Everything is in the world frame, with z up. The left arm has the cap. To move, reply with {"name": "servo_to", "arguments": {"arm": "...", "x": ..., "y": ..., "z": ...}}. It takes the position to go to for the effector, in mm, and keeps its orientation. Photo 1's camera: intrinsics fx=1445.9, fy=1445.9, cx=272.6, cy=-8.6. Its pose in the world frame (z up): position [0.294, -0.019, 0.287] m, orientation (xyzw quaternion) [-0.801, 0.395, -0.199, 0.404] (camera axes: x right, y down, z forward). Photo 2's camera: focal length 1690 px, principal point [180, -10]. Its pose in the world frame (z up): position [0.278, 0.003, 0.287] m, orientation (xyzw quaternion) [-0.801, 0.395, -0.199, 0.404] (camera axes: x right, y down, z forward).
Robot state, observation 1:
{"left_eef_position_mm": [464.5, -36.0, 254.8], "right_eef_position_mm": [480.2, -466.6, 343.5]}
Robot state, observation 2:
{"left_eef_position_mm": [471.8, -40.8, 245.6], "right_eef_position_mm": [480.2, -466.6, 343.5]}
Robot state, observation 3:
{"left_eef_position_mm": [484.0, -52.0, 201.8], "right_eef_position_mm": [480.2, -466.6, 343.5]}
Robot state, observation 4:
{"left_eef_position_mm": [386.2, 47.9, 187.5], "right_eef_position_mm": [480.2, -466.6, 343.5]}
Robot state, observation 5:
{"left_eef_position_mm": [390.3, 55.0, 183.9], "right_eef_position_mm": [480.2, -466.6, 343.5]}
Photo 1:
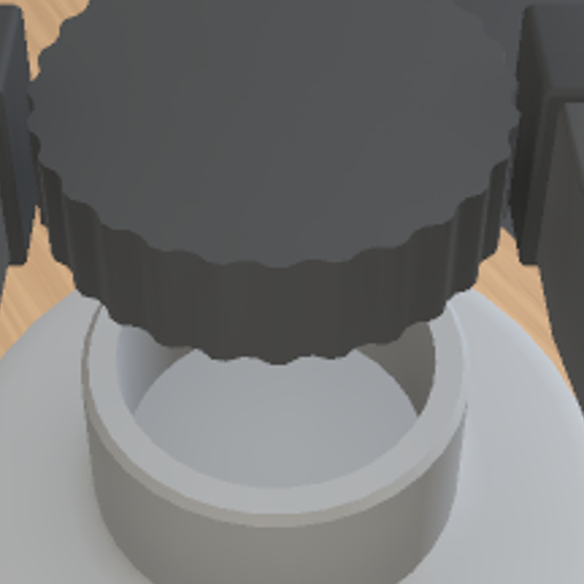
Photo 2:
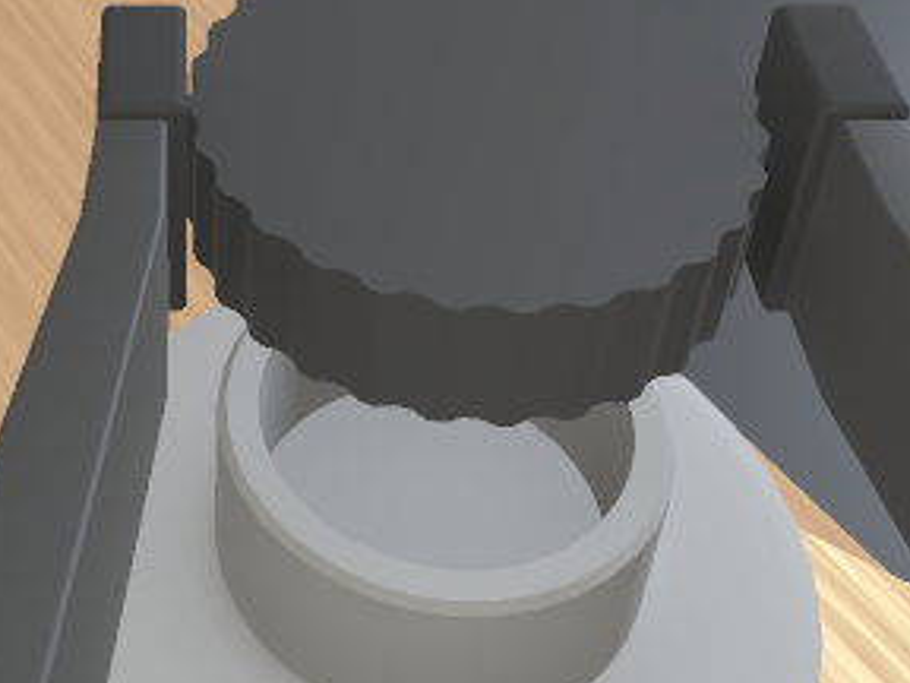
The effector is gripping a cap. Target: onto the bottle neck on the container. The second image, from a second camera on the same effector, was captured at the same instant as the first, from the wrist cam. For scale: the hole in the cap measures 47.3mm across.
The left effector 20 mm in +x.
{"name": "servo_to", "arguments": {"arm": "left", "x": 410.3, "y": 55.0, "z": 183.9}}
